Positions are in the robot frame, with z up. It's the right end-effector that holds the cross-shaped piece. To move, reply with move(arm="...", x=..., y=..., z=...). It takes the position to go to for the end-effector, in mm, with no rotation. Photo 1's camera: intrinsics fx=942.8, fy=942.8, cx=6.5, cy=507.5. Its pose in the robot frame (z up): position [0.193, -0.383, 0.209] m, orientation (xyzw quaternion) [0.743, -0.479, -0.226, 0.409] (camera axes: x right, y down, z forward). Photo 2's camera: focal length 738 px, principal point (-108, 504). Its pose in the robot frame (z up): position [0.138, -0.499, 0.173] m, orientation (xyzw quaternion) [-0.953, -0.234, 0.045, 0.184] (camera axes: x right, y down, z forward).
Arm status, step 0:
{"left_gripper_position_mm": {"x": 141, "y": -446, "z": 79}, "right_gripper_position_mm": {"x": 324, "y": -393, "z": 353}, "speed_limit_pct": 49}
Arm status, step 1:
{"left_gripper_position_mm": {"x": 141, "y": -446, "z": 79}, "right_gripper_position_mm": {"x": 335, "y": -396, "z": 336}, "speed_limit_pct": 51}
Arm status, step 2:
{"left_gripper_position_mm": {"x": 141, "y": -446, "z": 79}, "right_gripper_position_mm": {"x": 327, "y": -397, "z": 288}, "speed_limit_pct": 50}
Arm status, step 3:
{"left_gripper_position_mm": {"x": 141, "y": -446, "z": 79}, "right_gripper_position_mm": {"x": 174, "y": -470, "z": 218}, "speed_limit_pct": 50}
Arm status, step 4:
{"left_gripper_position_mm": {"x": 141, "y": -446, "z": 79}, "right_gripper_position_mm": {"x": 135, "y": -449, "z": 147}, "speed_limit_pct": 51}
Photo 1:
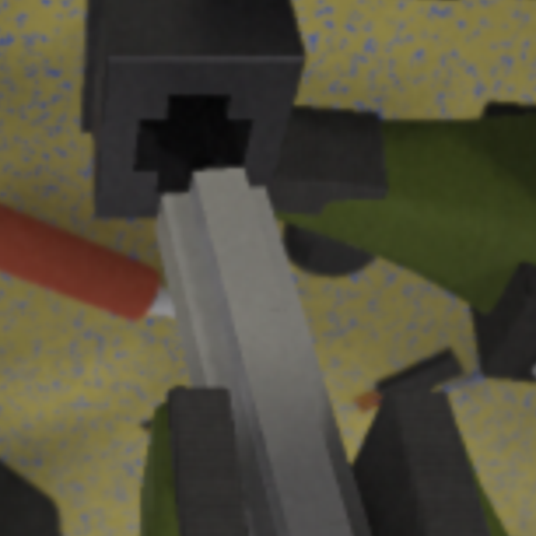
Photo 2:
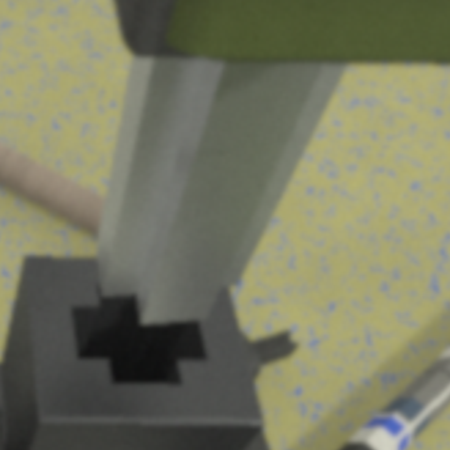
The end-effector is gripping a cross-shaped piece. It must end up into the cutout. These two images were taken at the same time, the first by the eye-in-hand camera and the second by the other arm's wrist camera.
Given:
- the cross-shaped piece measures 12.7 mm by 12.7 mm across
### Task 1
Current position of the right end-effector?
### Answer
{"x": 135, "y": -449, "z": 147}
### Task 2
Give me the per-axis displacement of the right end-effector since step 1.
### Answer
{"x": -200, "y": -53, "z": -189}
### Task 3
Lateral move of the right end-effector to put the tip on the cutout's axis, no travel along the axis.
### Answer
move(arm="right", x=135, y=-447, z=147)
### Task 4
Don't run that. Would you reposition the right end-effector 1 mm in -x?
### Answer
move(arm="right", x=134, y=-449, z=147)
